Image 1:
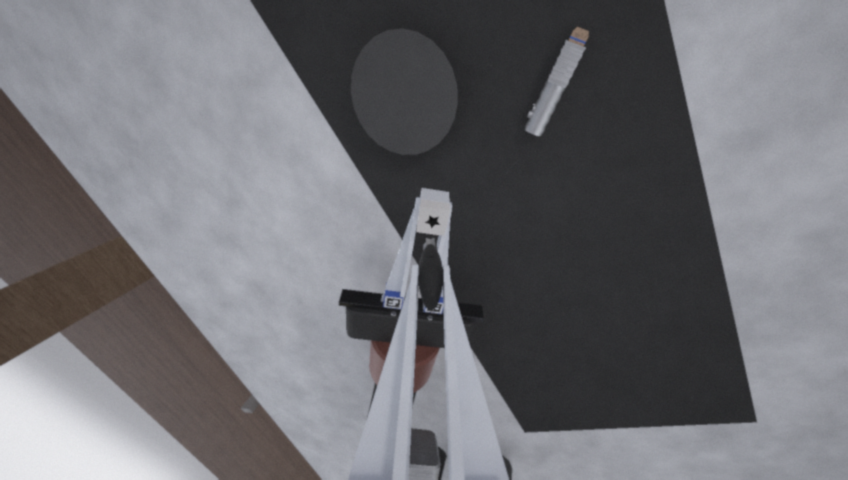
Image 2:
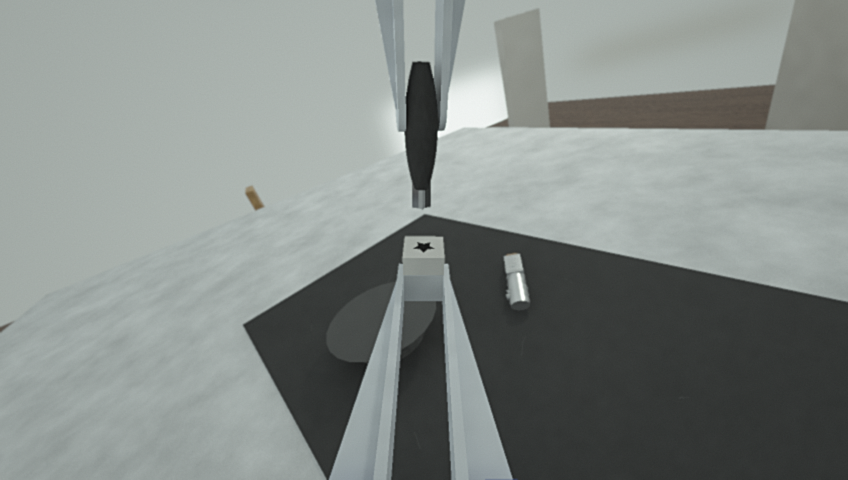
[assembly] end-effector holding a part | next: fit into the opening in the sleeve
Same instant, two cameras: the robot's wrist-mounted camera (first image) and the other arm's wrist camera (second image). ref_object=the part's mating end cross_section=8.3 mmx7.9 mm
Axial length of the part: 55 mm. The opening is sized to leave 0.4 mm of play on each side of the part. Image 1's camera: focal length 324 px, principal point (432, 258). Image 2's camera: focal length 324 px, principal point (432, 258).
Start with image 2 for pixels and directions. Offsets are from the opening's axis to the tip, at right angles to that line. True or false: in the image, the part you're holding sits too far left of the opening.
True
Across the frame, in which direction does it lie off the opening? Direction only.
left
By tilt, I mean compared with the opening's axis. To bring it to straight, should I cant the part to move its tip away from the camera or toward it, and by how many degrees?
Tip away from the camera, 5°
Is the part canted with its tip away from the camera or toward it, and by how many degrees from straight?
Tip toward the camera, 5°
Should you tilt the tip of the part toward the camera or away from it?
away
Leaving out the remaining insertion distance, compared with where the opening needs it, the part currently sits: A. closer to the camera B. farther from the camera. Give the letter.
A
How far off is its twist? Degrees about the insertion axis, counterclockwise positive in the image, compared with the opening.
+9
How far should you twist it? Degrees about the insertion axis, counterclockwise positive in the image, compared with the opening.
-9
